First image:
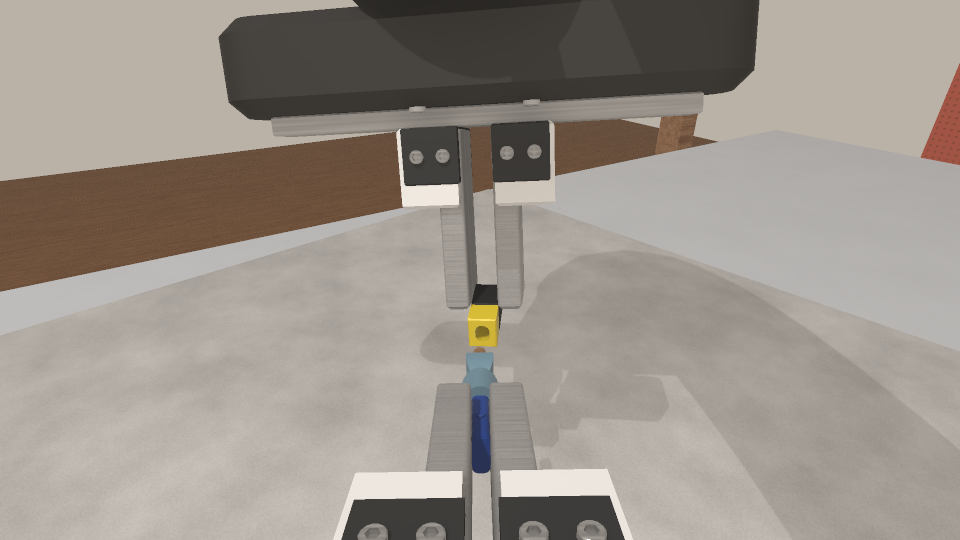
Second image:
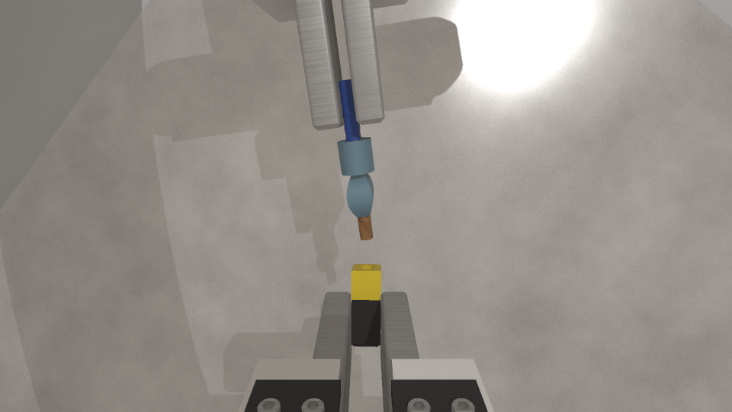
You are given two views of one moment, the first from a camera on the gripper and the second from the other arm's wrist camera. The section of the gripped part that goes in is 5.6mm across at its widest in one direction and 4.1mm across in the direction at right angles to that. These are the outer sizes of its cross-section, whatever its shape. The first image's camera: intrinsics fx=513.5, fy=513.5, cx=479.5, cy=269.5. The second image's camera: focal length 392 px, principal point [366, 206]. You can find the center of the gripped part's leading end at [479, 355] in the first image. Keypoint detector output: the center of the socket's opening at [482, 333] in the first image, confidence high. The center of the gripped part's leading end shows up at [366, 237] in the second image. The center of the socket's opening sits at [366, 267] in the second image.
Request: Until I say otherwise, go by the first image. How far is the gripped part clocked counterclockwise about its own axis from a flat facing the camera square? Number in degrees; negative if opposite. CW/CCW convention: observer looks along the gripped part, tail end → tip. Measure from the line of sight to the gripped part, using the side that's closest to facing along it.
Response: 0
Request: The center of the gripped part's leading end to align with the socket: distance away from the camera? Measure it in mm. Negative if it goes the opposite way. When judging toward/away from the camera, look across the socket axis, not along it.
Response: -1.5
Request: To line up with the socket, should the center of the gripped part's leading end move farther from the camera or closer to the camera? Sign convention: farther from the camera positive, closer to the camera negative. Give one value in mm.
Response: -1.5
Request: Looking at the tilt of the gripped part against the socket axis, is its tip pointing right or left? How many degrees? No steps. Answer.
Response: left, 5°
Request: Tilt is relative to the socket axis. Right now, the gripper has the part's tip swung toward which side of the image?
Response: Left
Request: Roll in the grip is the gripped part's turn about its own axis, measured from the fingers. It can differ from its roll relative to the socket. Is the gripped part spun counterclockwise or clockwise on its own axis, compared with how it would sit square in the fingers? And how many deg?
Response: 0°
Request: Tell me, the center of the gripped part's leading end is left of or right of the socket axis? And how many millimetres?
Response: right, 0.4 mm
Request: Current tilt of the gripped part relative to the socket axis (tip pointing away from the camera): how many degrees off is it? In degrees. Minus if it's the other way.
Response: 11
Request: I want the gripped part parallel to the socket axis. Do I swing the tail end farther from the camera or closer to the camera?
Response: farther
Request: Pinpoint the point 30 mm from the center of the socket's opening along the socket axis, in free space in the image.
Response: [470, 397]
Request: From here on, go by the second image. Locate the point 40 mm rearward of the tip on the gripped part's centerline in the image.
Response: [350, 109]
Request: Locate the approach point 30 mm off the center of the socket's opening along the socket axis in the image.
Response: [367, 172]
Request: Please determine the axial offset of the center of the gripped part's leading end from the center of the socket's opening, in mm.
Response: 9.2 mm
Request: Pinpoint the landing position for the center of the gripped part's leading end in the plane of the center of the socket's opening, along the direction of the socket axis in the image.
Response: [366, 266]
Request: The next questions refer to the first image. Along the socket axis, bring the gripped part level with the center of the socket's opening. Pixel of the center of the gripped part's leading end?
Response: [482, 337]
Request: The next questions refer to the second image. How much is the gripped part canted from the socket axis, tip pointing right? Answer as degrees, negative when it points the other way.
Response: 8
